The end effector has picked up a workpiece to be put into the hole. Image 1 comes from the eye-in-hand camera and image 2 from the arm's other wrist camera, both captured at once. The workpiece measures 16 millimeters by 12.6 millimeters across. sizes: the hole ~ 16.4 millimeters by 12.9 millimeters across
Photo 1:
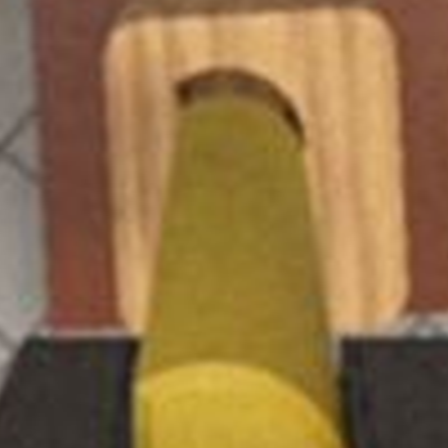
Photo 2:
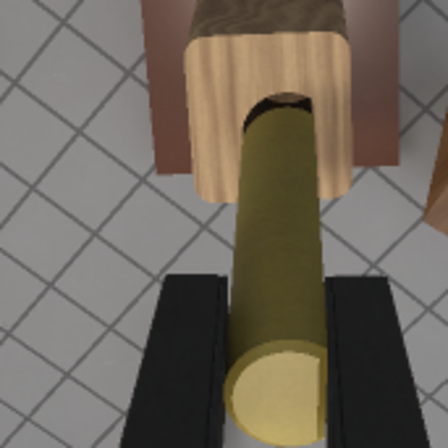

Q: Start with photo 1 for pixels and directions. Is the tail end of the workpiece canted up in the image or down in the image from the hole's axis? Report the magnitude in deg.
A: 0 degrees

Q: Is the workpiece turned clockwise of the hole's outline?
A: Yes.

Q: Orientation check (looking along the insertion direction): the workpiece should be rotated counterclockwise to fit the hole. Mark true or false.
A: True

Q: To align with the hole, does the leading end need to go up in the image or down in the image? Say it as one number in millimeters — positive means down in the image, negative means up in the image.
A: -0.9

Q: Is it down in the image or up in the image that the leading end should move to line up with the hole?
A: Up
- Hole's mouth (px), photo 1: (225, 146)
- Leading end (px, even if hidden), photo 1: (225, 174)
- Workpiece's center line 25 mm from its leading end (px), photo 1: (223, 248)
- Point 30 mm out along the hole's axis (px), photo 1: (222, 229)
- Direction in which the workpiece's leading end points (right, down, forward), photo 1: [0.01, -0.02, 1.00]
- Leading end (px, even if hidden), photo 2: (287, 147)
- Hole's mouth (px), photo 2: (287, 134)
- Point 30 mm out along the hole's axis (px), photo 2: (287, 208)
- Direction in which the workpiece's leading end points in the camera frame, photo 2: [-0.02, -0.50, 0.86]
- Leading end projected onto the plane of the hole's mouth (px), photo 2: (286, 130)
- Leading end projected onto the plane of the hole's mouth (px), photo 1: (226, 154)
